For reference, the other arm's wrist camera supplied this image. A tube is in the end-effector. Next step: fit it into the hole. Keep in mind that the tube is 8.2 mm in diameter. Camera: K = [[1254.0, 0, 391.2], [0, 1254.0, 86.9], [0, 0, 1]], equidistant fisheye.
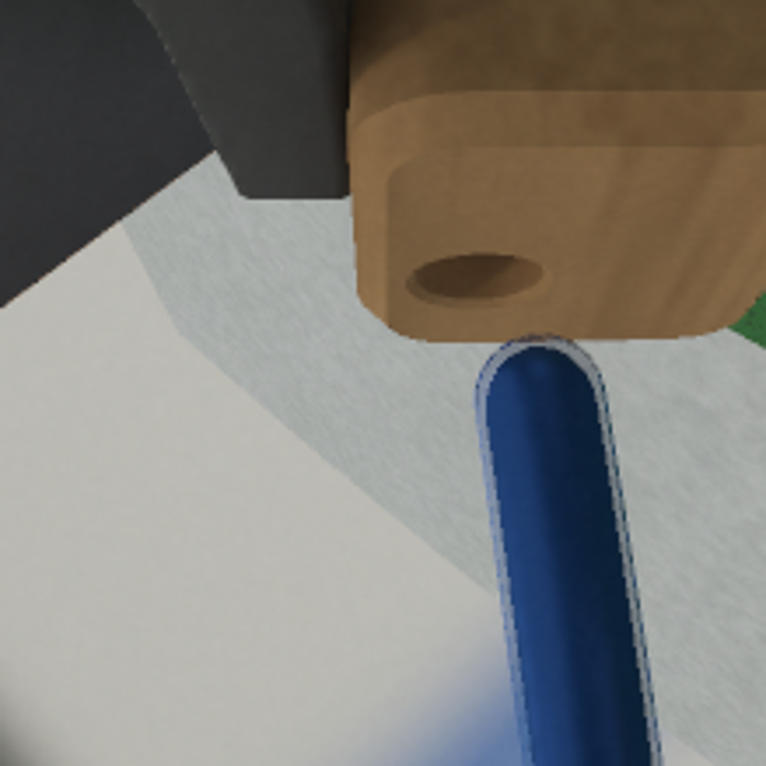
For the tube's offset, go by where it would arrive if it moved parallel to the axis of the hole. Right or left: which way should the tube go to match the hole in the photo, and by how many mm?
Left, 3 mm

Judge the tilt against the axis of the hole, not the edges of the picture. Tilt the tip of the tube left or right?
Right

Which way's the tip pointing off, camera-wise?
Toward the camera.

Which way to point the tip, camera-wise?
Away from the camera.

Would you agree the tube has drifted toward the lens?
Yes
